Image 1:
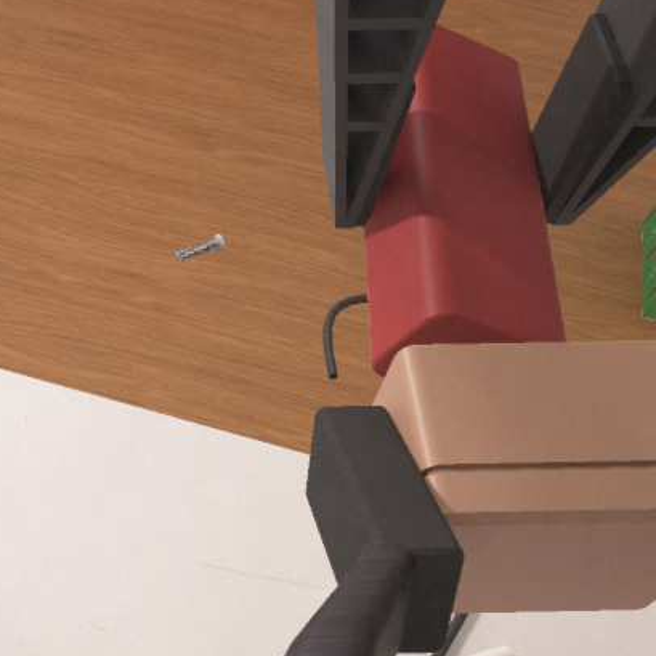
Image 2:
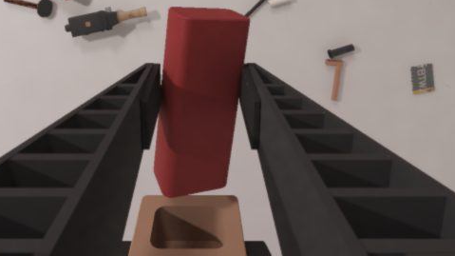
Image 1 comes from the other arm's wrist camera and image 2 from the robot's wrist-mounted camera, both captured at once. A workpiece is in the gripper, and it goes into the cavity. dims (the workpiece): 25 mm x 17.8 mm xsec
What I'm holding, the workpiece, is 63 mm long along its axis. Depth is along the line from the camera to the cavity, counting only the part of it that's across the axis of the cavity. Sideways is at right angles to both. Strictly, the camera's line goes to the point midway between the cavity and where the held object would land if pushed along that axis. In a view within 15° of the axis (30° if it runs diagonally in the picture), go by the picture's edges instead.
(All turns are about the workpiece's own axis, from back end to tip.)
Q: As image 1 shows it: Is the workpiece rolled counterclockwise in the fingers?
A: no
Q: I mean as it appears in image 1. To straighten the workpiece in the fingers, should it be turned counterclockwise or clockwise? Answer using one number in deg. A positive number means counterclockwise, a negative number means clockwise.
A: 22
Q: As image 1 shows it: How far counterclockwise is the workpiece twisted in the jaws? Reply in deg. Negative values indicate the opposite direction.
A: -22
